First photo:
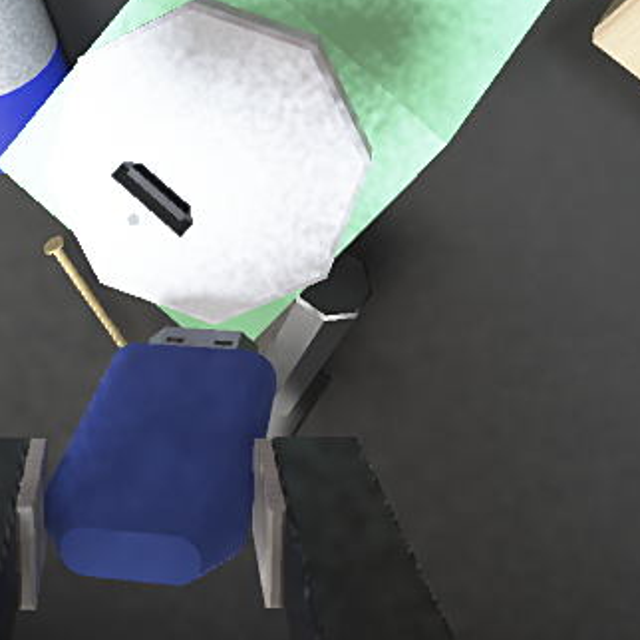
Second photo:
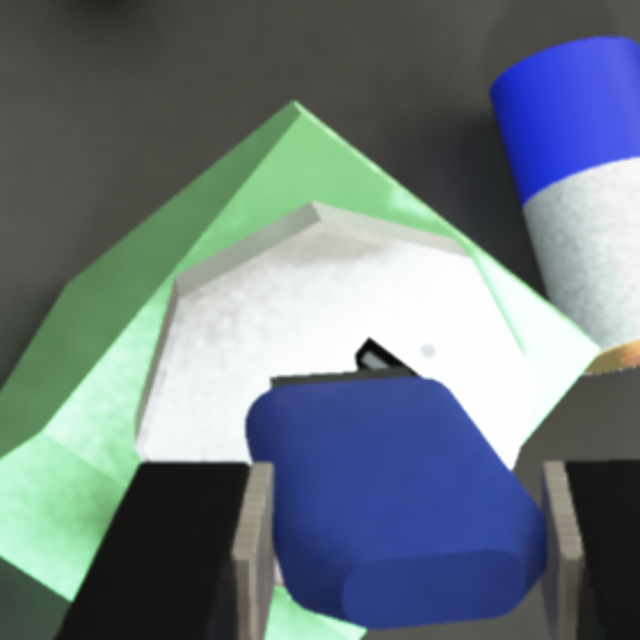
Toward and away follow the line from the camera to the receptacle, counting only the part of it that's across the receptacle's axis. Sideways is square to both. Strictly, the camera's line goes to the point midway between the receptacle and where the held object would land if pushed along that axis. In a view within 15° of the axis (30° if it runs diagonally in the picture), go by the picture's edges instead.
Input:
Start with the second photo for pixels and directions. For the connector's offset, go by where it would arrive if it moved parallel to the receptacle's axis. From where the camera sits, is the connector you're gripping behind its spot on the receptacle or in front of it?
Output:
In front
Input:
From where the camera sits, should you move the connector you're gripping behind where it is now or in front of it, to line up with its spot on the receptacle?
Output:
Behind
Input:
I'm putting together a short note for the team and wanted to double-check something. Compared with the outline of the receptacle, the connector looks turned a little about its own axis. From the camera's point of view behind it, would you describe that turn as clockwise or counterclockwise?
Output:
Counterclockwise
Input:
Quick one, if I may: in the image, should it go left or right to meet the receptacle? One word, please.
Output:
right
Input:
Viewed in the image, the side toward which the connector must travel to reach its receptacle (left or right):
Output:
Right
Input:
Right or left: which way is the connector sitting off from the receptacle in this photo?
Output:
left
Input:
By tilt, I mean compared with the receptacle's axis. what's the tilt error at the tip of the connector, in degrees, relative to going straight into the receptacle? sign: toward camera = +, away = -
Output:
-3°
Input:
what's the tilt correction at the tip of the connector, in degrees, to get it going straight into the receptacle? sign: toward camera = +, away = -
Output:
+3°
